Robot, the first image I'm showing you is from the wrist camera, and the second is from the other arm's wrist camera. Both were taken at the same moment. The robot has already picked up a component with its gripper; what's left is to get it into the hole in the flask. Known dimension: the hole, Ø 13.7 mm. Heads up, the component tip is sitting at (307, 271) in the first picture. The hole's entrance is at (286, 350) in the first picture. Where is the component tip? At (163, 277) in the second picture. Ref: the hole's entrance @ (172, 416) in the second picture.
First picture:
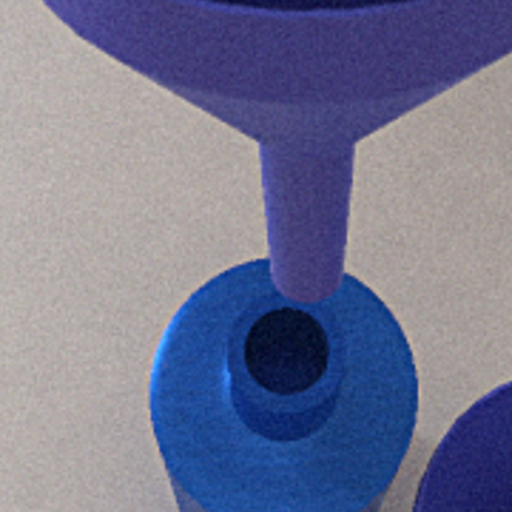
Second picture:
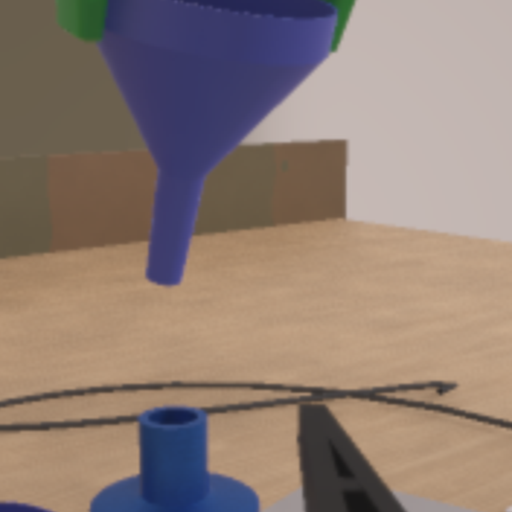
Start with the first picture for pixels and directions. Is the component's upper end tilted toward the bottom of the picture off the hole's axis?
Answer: no
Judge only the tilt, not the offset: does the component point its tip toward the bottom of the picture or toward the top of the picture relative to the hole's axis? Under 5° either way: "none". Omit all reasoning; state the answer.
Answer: down
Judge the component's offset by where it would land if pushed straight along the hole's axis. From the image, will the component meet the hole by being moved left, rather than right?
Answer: Yes
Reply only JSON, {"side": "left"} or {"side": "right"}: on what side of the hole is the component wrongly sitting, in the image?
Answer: {"side": "right"}
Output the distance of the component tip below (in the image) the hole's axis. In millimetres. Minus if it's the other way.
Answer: -0.4
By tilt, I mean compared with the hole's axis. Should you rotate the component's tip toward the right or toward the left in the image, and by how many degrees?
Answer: Toward the left, 2°
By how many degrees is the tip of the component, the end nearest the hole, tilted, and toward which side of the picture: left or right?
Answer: 2° to the right
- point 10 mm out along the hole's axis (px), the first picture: (287, 333)
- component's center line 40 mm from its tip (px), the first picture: (307, 62)
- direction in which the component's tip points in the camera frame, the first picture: [0.00, 0.77, 0.64]
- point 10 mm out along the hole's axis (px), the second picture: (172, 381)
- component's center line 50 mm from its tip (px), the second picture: (194, 94)
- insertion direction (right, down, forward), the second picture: [0.01, 0.98, 0.19]
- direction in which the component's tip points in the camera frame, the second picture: [-0.18, 0.89, 0.41]
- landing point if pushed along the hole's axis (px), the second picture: (167, 418)
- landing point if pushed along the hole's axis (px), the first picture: (299, 348)
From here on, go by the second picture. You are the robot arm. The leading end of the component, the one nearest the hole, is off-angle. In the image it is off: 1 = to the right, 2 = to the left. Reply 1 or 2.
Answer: 2
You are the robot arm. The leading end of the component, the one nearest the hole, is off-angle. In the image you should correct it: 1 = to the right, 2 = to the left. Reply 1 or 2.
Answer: 1
